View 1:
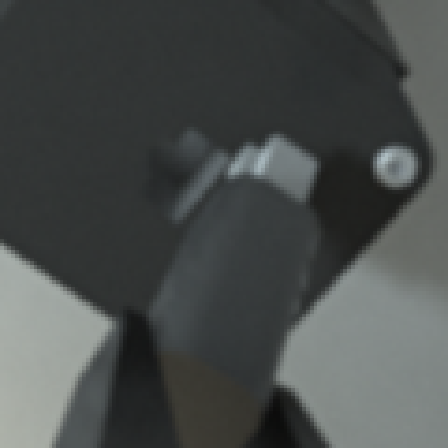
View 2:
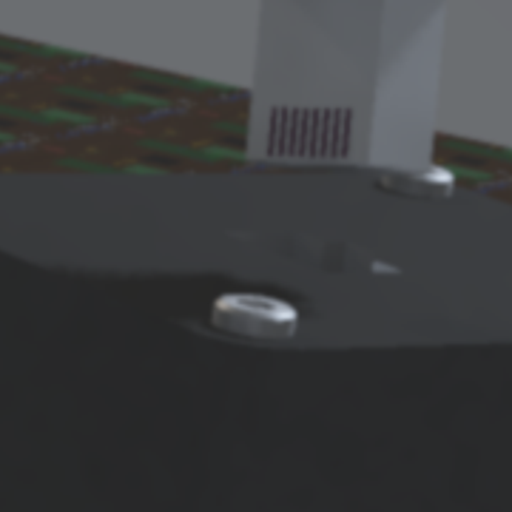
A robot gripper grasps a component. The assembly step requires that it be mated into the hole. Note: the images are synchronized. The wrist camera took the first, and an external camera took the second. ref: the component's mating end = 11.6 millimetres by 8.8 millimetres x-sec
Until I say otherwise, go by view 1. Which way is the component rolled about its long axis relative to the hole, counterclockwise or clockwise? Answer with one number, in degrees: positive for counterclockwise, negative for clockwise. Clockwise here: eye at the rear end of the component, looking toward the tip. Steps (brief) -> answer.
Across its tip, its midline runs from (246, 161) to (300, 197)
Matched to the hole, that would run from (248, 158) to (298, 199)
So it's rolled about 7° counterclockwise
=> 7

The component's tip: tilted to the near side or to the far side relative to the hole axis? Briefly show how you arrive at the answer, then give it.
Tip at (273, 179)
50 mm back along its center line: (190, 396)
If it were straight, that would be at (301, 354)
The difference has a component of 41.4 px to the far side
At about 8.56 px/mm, that's 41.4 / 8.56 = 4.8 mm
Its rear end leans asin(4.8 / 50) = 6° that way, so its tip points to the near side
=> Near side

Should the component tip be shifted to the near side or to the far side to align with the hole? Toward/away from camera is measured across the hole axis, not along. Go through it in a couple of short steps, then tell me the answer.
View 1: tip at (273, 179), hole at (183, 176)
View 2: tip at (337, 169), hole at (312, 251)
Let g be the gap along the axis, d the offset away from view 1's camera, and s the offset to the right in view 1
s ≈ 12.3 mm
In view 1 it looks 0.2 mm out along the axis: 0.35 g + 0.93 d - 0.09 s = 0.2
In view 2 it looks 6.0 mm out along the axis: 0.98 g + 0.02 d - 0.19 s = 6.0
Solving: g = 8.5 mm, d = -1.8 mm
=> Far side

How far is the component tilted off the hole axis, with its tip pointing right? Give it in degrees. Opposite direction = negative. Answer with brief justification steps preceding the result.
Tip at (273, 179)
50 mm back along its center line: (190, 396)
If it were straight, that would be at (301, 354)
The difference has a component of 113.6 px left
At about 9.8 px/mm, that's 113.6 / 9.8 = 11.6 mm
Its rear end leans asin(11.6 / 50) = 13° that way, so its tip points right
=> 13

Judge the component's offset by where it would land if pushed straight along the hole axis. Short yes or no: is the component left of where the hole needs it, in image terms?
No

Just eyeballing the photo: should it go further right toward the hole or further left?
It should go further left.
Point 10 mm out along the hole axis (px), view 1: (183, 202)
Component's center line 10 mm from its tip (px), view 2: (350, 28)
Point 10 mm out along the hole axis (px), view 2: (334, 119)
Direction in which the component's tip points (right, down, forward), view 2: [-0.09, 0.99, 0.07]
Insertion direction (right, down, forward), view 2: [-0.13, 0.94, 0.31]
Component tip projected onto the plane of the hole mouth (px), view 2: (317, 286)
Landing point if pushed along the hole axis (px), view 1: (270, 157)

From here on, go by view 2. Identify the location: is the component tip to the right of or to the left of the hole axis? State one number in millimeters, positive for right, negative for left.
0.8

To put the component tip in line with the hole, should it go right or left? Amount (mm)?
Left, 0.8 mm
